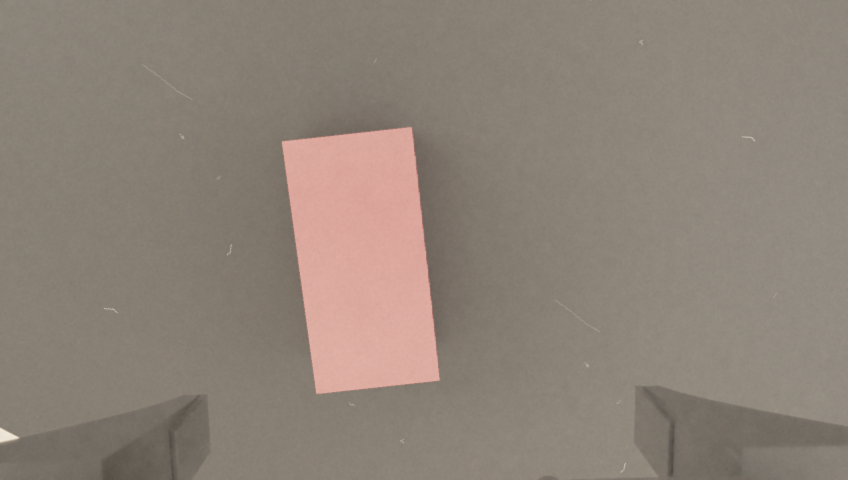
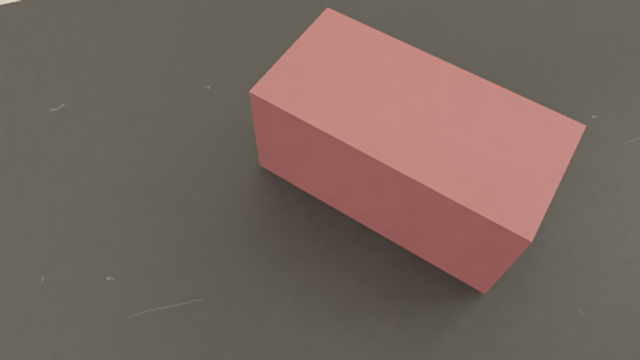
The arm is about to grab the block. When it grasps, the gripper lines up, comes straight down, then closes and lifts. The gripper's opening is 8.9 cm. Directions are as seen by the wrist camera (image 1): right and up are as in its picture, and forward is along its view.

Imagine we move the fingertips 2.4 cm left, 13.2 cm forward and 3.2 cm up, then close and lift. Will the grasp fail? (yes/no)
no

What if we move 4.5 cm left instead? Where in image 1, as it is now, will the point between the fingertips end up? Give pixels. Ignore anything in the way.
[209, 418]

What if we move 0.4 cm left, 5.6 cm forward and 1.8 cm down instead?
[407, 429]

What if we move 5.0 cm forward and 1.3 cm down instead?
[422, 420]
